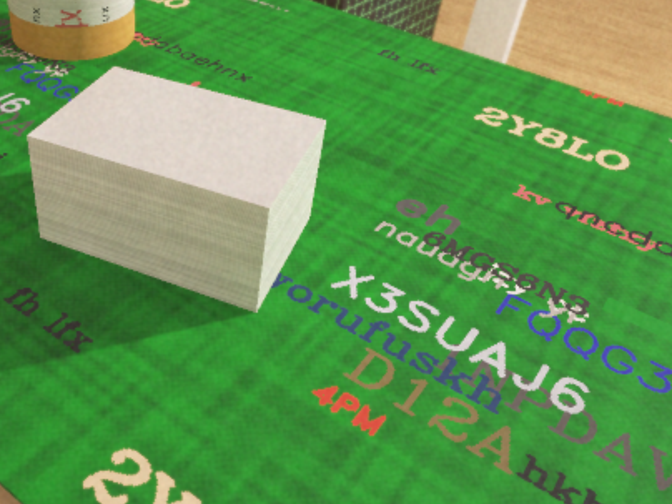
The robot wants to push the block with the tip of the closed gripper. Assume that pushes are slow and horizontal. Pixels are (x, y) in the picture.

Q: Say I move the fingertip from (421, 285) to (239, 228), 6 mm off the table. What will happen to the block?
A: It slides along with almost no turn.

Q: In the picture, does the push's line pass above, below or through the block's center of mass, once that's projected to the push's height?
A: Through it

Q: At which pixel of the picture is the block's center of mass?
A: (180, 180)

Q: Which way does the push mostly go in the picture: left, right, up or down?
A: left
